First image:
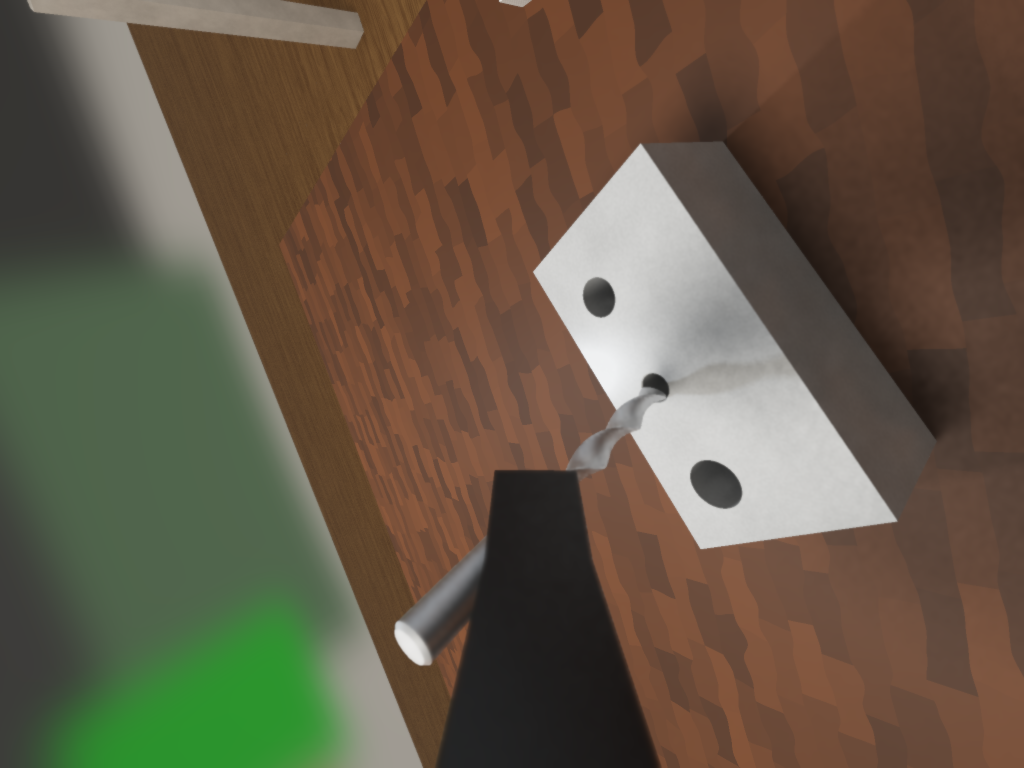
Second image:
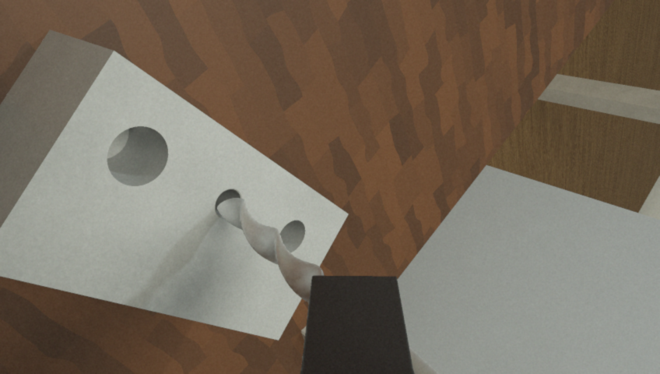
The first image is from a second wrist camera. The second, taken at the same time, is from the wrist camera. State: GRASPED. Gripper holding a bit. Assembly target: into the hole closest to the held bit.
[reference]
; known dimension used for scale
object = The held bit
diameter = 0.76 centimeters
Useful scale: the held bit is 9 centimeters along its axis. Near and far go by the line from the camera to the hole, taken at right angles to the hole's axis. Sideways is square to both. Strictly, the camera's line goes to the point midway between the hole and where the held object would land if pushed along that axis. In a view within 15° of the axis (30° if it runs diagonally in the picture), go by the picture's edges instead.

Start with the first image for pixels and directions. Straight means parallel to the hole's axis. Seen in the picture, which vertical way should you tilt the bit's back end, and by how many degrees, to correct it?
Up, 8°

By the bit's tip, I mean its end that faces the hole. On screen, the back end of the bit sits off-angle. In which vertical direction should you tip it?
Up

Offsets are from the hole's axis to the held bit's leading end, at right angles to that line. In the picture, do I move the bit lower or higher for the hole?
Move it higher in the picture.

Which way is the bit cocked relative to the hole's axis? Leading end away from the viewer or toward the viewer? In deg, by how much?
Away, 7°

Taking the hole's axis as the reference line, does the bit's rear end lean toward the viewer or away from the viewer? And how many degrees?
Toward, 7°
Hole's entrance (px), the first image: [654, 387]
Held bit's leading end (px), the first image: [653, 393]
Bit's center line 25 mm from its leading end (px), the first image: [613, 435]
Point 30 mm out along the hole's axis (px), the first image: [586, 427]
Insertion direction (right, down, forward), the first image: [0.74, -0.32, 0.59]
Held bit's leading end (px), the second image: [229, 204]
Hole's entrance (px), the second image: [228, 203]
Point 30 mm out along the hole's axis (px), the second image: [298, 245]
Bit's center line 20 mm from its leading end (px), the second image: [261, 235]
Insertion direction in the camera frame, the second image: [-0.70, -0.32, 0.64]
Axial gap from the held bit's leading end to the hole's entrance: 0.18 cm
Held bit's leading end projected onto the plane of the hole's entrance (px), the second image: [226, 202]
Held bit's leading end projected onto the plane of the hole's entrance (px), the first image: [656, 391]
